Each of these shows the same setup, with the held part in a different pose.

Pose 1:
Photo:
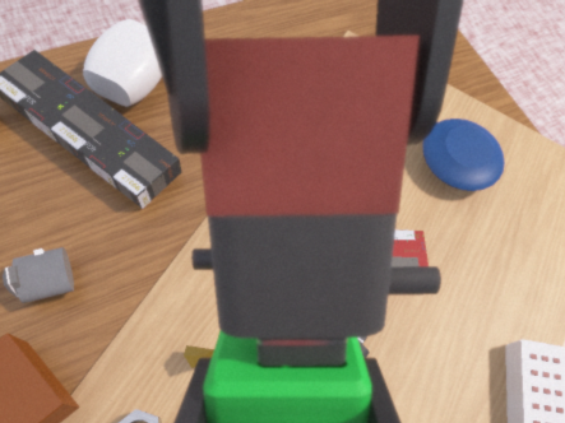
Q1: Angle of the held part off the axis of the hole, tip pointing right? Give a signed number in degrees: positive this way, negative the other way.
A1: 1
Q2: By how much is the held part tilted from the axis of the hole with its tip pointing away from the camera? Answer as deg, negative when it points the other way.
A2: 0
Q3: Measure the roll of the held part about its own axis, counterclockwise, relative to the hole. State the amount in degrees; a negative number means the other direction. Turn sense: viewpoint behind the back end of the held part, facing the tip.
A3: 0
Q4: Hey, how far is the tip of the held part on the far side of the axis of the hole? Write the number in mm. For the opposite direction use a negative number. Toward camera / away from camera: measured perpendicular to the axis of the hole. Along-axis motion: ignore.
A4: 0
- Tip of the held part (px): (301, 351)
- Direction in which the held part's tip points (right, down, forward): [0.01, 0.89, 0.45]
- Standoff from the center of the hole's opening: 0 mm

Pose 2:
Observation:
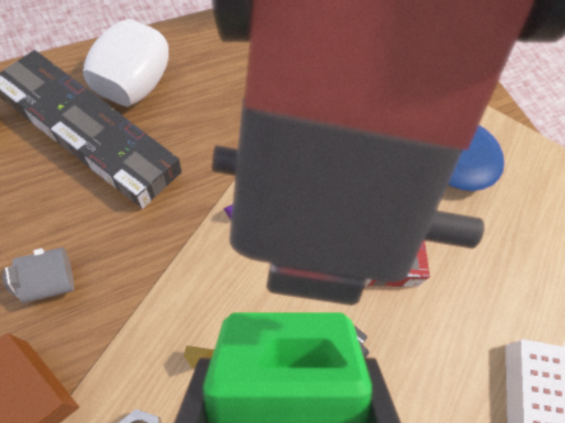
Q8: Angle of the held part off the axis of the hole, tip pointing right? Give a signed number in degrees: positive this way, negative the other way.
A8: -11
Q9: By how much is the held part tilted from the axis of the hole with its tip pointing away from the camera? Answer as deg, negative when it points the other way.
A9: 11
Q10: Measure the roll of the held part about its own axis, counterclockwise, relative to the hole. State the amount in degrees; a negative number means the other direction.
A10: 0
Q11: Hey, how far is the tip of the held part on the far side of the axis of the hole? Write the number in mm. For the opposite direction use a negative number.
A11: 0
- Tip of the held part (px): (311, 283)
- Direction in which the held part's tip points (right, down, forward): [-0.17, 0.77, 0.62]
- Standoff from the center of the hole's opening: 17 mm

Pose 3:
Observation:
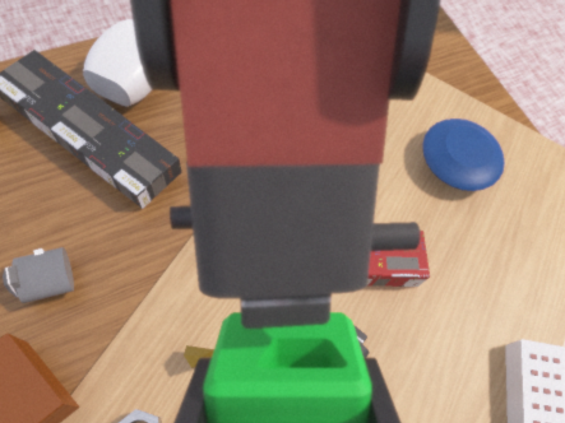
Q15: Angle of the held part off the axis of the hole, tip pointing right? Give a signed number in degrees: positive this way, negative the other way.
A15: 0
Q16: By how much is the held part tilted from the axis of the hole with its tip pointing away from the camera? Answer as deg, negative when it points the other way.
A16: 0
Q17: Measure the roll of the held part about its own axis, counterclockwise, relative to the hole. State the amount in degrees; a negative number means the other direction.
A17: 8
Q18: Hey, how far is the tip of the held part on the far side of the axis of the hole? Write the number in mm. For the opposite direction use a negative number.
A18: 2
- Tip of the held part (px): (283, 314)
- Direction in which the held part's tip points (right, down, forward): [-0.01, 0.89, 0.45]
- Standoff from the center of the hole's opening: 8 mm

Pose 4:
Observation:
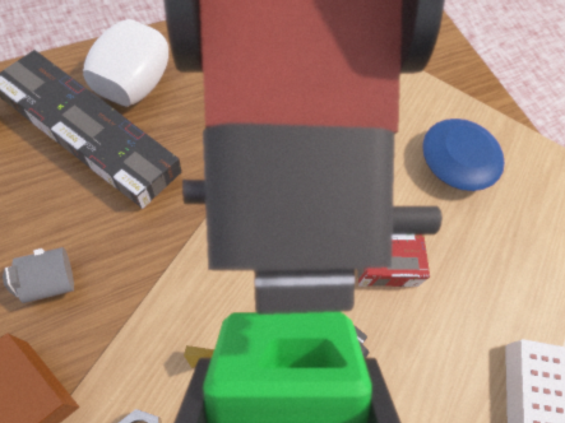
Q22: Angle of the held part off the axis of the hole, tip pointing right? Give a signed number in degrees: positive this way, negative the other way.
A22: 1
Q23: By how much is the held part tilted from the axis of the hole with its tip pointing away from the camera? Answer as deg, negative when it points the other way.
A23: -19
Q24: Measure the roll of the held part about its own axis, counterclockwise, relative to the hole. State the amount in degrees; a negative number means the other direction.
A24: 9
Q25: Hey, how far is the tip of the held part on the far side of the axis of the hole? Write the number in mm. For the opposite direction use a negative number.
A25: -6
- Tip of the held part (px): (300, 308)
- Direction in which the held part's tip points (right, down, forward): [0.01, 0.99, 0.14]
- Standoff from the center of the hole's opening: 14 mm

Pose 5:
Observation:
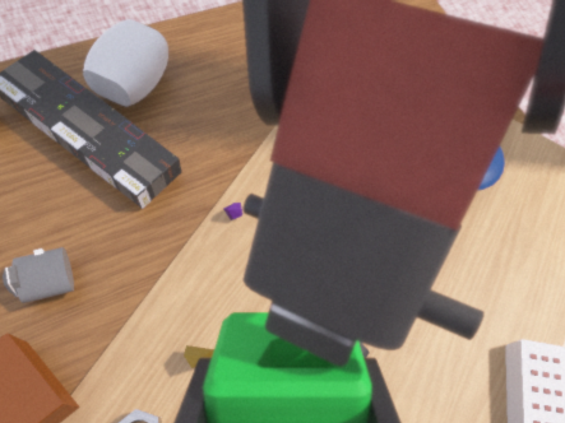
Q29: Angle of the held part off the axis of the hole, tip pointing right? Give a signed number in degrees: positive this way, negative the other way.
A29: -16
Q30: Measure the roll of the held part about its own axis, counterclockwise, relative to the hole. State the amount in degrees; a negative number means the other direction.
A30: -23
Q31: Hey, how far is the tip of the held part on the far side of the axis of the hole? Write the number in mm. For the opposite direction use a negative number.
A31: -2
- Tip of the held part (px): (310, 337)
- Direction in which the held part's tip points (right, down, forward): [-0.27, 0.85, 0.45]
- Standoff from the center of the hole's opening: 5 mm

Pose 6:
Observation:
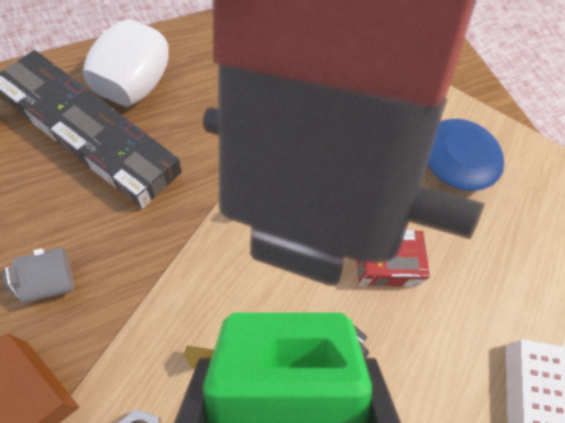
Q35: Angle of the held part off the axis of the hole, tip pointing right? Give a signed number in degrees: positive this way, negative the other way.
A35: -6
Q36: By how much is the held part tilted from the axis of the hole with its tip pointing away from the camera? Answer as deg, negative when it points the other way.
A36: 11
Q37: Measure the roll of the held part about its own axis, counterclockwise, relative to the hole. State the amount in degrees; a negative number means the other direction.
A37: -25
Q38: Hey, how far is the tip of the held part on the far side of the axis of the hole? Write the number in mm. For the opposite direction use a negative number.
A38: 0
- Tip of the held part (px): (302, 260)
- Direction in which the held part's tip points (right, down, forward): [-0.10, 0.78, 0.61]
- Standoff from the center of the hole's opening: 22 mm

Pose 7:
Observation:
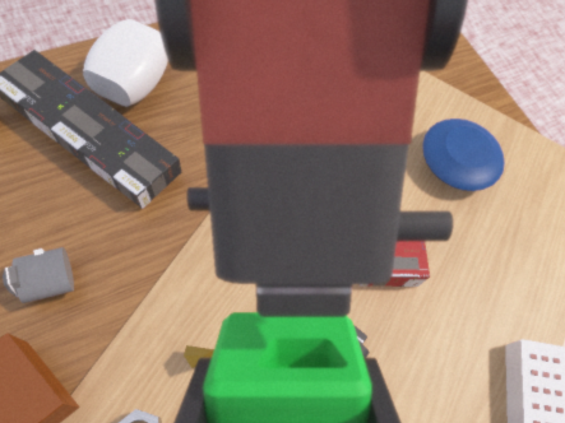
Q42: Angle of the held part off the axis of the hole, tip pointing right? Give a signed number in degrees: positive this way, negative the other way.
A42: 0
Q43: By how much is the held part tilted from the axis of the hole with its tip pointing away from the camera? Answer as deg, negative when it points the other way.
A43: 0
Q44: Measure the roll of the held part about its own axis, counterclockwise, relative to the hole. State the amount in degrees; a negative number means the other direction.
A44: 0
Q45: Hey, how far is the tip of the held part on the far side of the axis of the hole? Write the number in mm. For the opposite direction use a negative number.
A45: 0
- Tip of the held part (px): (302, 304)
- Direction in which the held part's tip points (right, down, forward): [0.00, 0.89, 0.45]
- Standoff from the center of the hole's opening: 12 mm

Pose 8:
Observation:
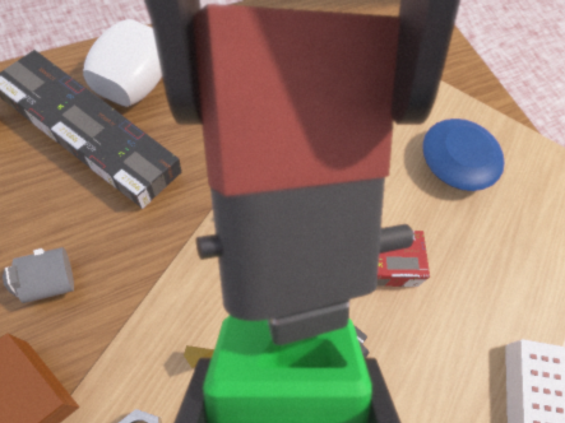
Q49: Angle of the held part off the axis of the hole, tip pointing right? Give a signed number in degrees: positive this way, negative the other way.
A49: 2
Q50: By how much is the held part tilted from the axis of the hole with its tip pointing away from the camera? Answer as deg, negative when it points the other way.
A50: 0
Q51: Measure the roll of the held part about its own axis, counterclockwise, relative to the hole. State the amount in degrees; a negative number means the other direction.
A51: 25
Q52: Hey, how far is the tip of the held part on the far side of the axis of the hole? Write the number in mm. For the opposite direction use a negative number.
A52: 4
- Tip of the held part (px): (302, 325)
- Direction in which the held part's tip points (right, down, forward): [0.03, 0.90, 0.44]
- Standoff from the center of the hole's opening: 4 mm
